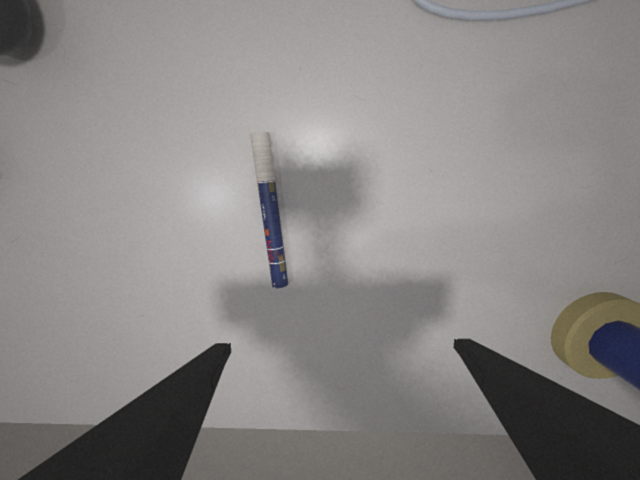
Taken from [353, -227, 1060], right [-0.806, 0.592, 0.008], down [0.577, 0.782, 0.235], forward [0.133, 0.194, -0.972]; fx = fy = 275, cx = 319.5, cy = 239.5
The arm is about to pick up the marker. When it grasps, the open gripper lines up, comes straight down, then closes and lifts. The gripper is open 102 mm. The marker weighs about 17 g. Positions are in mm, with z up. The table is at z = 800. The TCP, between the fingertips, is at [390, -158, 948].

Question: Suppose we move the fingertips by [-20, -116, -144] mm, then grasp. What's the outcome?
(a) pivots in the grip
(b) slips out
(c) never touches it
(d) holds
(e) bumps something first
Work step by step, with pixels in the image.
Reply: Open fingertips: [212, 140] and [328, 138]
Their height above the table: 4 mm
Way in: clear.
The fingers overlap it by 12 mm from their tips.
Width at the pads: 16 mm
Once gripped, the pads press on it head-on.
Weight: about 17 g
Center of mass: [270, 213], 65 mm horizontally from the middle of where it's gripped
The pads can hold that.
Answer: d

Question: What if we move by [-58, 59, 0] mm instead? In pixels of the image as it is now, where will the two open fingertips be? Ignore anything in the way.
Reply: [406, 370] and [622, 366]

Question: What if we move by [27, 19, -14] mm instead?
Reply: [224, 384] and [415, 380]

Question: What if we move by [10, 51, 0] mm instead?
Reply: [282, 431] and [486, 427]

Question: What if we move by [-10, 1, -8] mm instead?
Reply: [253, 327] and [464, 323]

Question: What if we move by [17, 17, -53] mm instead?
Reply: [253, 329] and [406, 327]

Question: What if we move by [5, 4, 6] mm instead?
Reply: [224, 369] and [455, 364]

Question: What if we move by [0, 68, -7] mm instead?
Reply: [318, 429] and [510, 426]

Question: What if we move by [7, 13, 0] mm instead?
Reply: [238, 375] and [455, 370]
